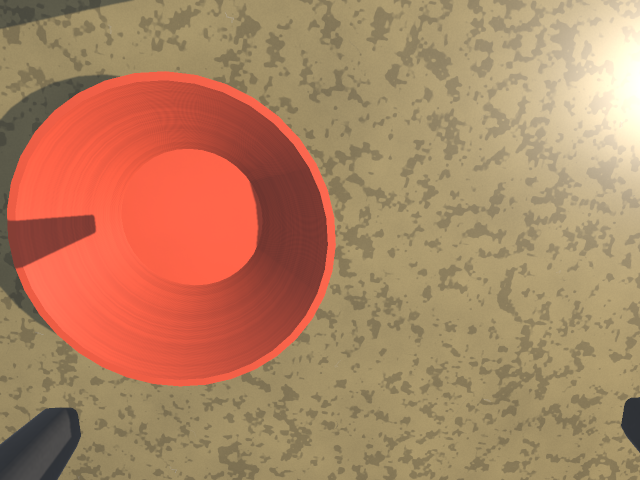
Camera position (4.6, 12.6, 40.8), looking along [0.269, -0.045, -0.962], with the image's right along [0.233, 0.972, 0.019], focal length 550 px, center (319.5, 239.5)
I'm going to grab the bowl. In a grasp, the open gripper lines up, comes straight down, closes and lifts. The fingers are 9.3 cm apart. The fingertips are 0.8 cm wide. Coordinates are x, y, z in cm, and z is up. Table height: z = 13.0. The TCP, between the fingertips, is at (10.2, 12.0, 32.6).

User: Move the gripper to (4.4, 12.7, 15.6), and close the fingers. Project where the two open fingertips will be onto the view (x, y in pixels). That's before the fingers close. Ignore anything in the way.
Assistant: (204, 79) and (415, 77)

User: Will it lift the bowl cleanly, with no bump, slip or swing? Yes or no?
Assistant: No
